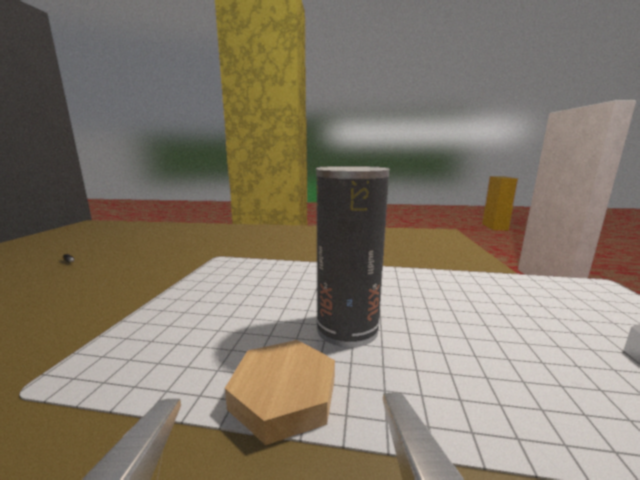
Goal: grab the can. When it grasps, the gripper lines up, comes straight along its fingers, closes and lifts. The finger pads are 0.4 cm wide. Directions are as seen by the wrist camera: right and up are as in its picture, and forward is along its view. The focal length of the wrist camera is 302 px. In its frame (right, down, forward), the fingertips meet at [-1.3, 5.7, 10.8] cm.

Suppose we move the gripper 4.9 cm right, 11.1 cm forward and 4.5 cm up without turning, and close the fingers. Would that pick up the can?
No

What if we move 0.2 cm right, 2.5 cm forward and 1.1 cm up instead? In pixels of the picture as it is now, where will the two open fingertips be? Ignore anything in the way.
[212, 346] and [375, 343]

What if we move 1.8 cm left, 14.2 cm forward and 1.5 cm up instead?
[238, 291] and [325, 290]

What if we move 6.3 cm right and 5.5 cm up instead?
[359, 247] and [557, 245]

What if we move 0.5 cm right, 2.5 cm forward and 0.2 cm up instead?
[218, 365] and [382, 362]
